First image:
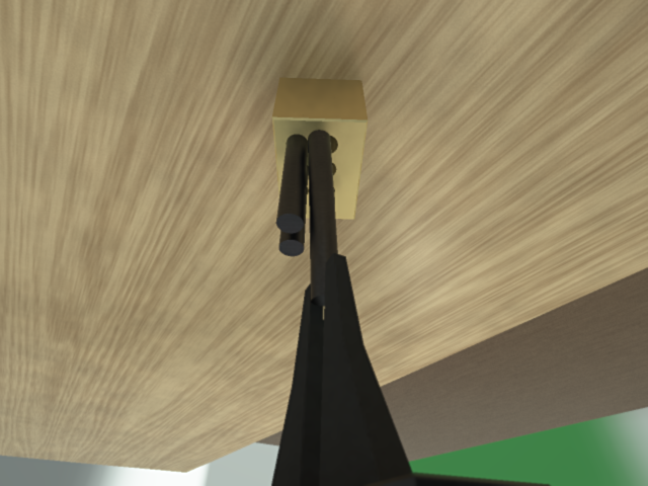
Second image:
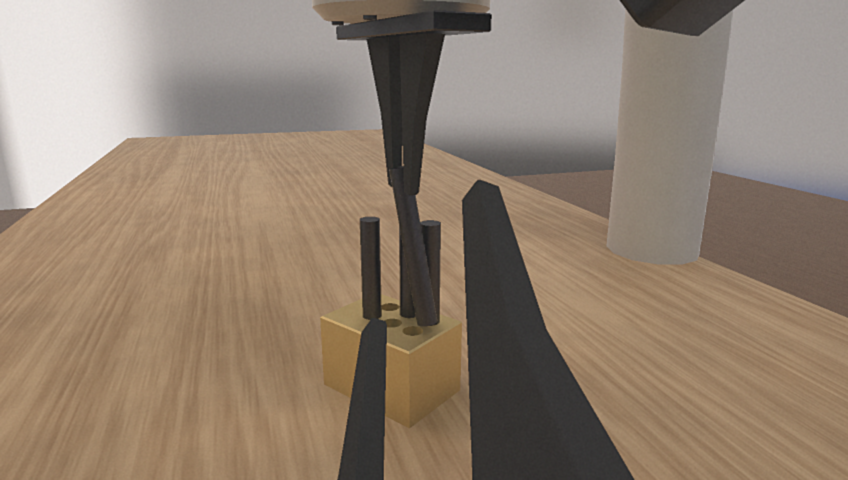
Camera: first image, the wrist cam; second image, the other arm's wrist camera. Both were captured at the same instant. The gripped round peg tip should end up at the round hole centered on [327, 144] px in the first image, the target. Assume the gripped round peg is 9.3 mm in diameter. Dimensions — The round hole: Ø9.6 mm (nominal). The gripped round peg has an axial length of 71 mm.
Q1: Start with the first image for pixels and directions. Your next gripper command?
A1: Tilt the gripped round peg's tail end 2 degrees to the left and 10 degrees toward the viewer, pivoting on its tip. Shift the gripped round peg 3 mm to the right and 6 mm away from the viewer. Then slide it straight in.
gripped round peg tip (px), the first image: (319, 138)
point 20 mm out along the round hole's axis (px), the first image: (327, 173)
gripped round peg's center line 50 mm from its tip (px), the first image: (323, 243)
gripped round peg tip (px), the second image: (427, 322)
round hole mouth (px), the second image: (412, 330)
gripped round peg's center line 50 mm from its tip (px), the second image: (408, 214)
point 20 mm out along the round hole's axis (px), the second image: (412, 290)
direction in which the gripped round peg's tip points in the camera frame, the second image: [0.17, 0.96, 0.22]
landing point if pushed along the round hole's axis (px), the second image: (427, 331)
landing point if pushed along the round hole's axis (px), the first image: (319, 132)
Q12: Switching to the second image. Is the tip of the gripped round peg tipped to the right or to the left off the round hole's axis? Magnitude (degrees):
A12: right, 10 degrees
